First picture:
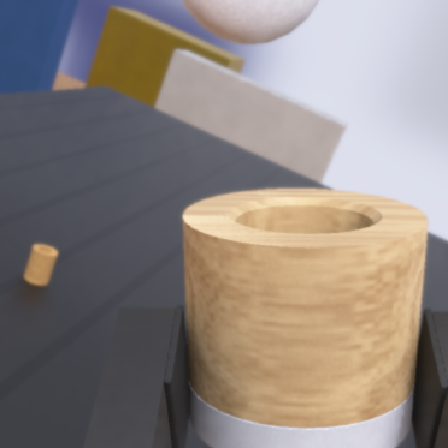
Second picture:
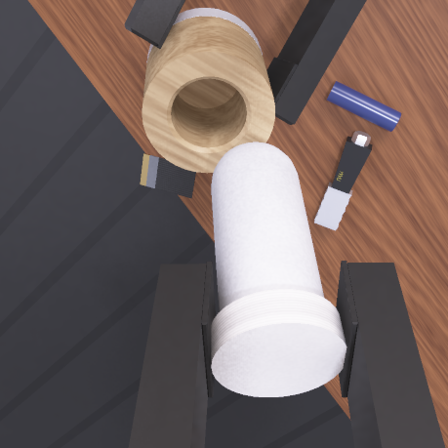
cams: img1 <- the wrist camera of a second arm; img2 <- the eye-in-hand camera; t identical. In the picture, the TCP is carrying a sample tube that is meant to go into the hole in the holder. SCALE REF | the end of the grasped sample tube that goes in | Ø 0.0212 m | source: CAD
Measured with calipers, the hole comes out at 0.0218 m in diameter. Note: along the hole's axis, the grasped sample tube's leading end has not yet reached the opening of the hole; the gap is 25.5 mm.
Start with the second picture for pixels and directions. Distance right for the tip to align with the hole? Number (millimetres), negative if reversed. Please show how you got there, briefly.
Tip at (251, 159), hole at (209, 116)
Gap along the axis ≈ 25.5 mm
Pushed straight in, it lands at (243, 112)
Its miss has a component of 34.4 px right
Scale that way ≈ 3.51 px/mm
Offset = 34.4 / 3.51 = 9.8 mm
Answer: -9.8
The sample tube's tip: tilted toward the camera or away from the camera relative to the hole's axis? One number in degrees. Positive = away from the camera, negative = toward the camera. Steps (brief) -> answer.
If it were straight, the sample tube would be seen about 32° from end-on
It's seen about 39° from end-on
Its tail end leans 39 - 32 = 7° away from the camera, so its tip points toward the camera
Answer: -7
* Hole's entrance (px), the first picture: (304, 213)
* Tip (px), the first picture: (255, 42)
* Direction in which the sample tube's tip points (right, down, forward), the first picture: [0.07, 0.97, 0.25]
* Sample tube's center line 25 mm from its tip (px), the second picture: (261, 229)
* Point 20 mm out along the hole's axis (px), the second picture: (211, 152)
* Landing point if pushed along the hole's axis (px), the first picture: (255, 223)
